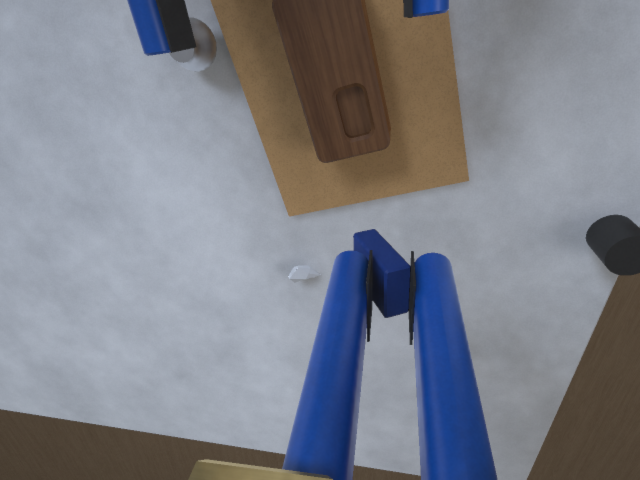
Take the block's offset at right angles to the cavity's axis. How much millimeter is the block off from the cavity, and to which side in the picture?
18 mm to the right
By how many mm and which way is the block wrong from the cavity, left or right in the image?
18 mm right
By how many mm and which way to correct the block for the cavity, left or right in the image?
18 mm left
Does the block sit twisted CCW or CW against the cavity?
It sits twisted 12° CW.
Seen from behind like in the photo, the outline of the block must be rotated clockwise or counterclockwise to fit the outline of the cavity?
counterclockwise
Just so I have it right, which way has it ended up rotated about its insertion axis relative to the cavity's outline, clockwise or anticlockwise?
Clockwise
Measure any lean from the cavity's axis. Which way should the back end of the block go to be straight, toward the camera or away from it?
Away from the camera, by 7°.
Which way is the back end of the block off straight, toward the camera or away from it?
Toward the camera, by 7°.
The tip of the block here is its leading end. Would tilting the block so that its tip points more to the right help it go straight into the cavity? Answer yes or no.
yes
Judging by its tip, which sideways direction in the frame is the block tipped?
Left
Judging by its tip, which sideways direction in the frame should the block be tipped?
Right
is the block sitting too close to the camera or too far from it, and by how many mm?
too far from the camera, 32 mm
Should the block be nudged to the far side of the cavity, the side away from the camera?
No
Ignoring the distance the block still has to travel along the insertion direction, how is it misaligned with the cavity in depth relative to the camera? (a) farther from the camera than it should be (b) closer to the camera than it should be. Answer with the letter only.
a
